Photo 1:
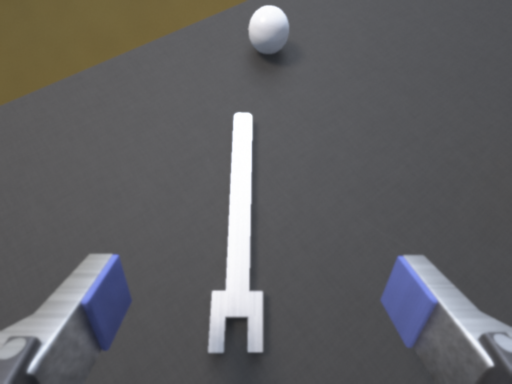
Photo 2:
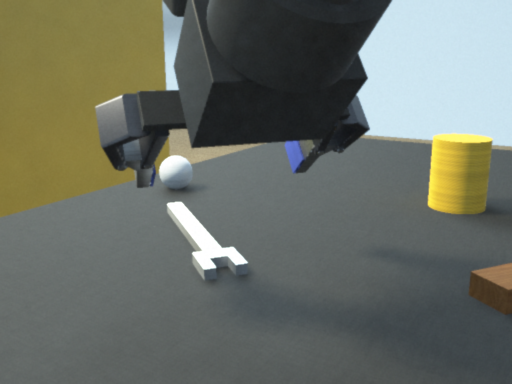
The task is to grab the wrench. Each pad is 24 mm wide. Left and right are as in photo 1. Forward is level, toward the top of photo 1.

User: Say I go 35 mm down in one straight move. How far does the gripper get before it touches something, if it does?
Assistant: All the way
